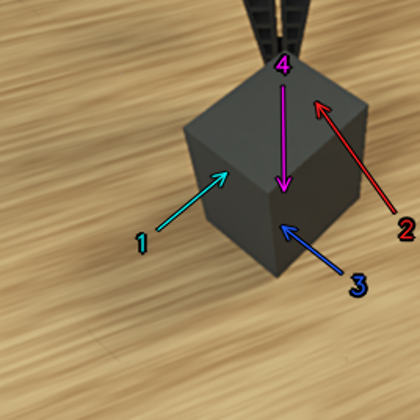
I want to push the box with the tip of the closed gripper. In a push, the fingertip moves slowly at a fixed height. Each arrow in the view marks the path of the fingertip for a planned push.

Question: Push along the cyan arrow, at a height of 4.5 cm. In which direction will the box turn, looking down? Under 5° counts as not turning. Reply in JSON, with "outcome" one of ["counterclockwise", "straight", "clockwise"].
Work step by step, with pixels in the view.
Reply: The push goes from (158, 229) to (226, 173).
In the view, it goes mostly right.
The center of mass is at (281, 166).
The push's line passes above the center of mass.
Pushing right, above the center of mass, turns it clockwise.
Answer: {"outcome": "clockwise"}
